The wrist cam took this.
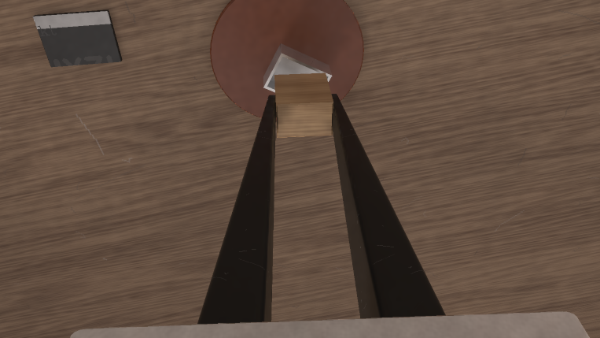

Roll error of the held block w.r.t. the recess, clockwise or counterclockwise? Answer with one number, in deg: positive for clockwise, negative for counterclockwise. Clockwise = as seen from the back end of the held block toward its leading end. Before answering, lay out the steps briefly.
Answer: Across its leading end, its midline runs from (276, 89) to (323, 88)
Matched to the recess, that would run from (278, 79) to (321, 97)
So it's rolled about 27° counterclockwise
Final answer: -27
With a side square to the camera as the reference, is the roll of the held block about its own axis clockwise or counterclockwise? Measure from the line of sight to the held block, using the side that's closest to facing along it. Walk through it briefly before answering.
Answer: Across its leading end, its midline runs from (276, 89) to (323, 88)
Square to the camera, that would run from (276, 92) to (323, 85)
So it's rolled about 7° clockwise
Final answer: clockwise
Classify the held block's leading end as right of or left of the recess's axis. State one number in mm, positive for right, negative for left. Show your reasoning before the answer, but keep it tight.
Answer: Leading end at (300, 88), recess at (297, 81)
Gap along the axis ≈ 8.9 mm
Pushed straight in, it lands at (298, 79)
Its miss has a component of 1.2 px right
Scale that way ≈ 2.2 px/mm
Offset = 1.2 / 2.2 = 0.5 mm
Final answer: 0.5
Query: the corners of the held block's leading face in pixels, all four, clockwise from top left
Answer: (275, 75), (324, 73), (323, 102), (276, 103)
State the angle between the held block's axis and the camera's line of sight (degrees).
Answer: 28°
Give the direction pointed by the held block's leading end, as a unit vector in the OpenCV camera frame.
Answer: [-0.08, -0.50, 0.86]
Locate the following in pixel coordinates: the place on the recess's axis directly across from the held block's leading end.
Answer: (299, 90)
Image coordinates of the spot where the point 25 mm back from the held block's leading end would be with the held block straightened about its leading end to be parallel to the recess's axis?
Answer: (304, 118)
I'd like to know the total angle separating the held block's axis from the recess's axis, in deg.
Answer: 0°
